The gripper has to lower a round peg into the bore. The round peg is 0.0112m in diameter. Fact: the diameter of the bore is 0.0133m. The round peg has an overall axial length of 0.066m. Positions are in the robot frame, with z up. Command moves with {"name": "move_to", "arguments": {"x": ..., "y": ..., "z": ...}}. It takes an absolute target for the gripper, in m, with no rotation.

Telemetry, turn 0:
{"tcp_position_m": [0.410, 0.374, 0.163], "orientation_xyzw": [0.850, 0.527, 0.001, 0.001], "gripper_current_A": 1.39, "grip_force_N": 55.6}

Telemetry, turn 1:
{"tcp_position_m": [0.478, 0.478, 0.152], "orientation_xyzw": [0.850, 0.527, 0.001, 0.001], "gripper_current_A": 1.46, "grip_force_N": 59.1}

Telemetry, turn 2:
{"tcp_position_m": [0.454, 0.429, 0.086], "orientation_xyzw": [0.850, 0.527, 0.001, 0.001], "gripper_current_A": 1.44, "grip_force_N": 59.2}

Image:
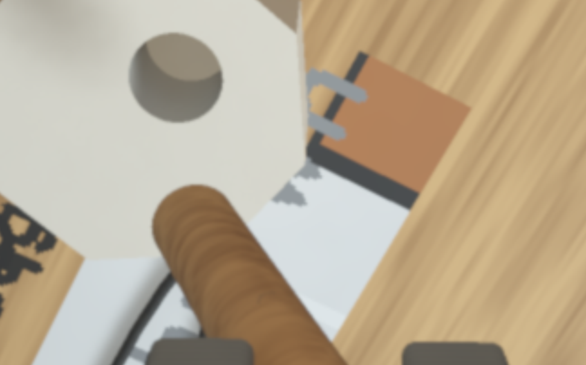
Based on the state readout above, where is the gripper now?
[0.454, 0.429, 0.086]
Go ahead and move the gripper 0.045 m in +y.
{"name": "move_to", "arguments": {"x": 0.454, "y": 0.474, "z": 0.086}}
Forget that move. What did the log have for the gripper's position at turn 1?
[0.478, 0.478, 0.152]
